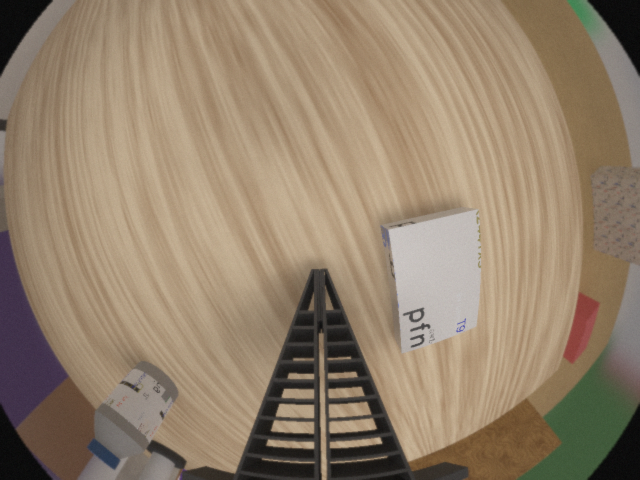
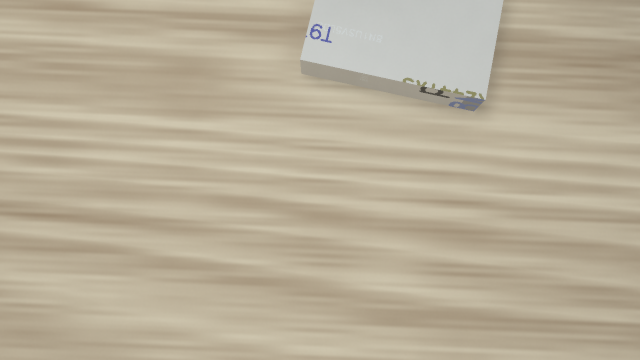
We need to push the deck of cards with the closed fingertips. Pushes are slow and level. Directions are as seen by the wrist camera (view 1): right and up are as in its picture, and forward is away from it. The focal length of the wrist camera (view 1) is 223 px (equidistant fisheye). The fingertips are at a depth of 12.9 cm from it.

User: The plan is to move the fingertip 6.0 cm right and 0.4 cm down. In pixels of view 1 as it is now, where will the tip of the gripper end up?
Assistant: (416, 280)

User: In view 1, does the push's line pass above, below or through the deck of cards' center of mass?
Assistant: Through it

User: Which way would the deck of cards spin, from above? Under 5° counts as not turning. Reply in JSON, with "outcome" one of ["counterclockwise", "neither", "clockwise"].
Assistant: {"outcome": "neither"}
